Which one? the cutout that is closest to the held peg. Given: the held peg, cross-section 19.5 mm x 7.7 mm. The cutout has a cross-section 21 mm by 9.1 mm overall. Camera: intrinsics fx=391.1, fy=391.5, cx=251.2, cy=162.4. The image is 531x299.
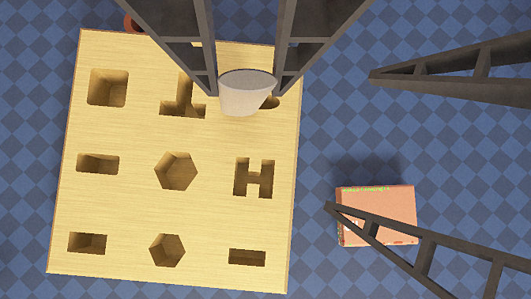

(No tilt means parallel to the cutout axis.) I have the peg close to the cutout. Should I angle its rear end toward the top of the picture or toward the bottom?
Top
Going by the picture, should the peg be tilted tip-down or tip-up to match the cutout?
tip-down
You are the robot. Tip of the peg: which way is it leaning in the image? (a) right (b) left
b
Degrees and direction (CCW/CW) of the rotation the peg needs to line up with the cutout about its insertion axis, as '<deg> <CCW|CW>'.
5 CW
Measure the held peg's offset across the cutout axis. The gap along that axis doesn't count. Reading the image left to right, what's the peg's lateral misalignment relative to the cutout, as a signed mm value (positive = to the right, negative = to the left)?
-11.8 mm
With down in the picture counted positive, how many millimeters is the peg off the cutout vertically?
5.4 mm
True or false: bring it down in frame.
False
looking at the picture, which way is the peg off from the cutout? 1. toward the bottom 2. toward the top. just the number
1
